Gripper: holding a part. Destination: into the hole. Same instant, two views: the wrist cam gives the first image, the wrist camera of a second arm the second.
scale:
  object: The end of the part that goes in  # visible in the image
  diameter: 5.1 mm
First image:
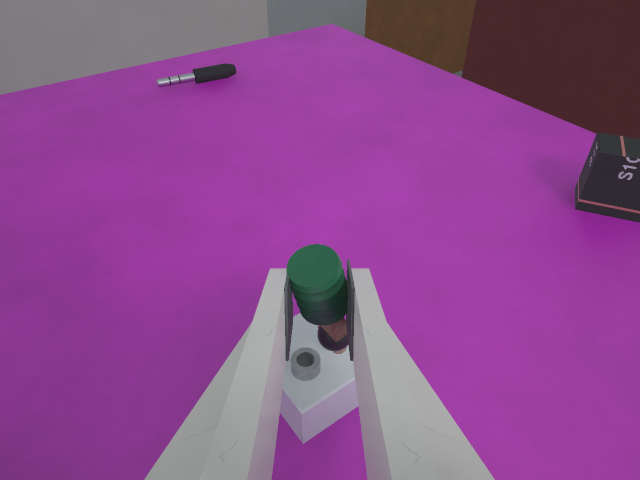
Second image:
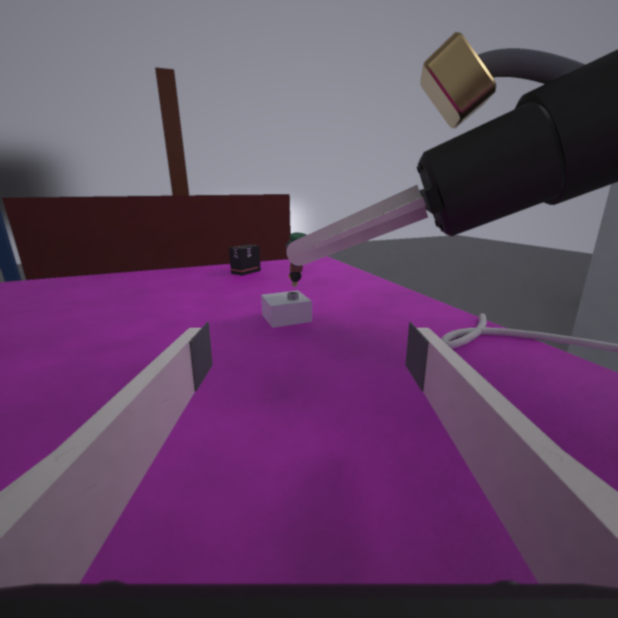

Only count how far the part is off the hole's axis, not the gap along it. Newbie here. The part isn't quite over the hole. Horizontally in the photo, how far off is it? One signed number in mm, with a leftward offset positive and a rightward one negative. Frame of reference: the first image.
-10.9 mm
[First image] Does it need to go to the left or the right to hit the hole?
left
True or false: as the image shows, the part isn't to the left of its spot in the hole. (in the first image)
True
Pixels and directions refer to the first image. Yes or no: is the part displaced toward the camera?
No
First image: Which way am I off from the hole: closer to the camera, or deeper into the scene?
Deeper into the scene.
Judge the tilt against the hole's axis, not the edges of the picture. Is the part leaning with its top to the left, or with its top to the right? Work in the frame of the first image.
Top to the left
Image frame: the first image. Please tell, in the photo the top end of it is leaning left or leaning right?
left
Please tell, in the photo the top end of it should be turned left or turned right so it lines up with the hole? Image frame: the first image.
right
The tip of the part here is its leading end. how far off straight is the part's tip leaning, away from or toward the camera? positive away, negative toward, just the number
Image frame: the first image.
+10°
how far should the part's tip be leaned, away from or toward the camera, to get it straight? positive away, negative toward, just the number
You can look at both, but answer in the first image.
-10°
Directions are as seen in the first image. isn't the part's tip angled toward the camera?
no
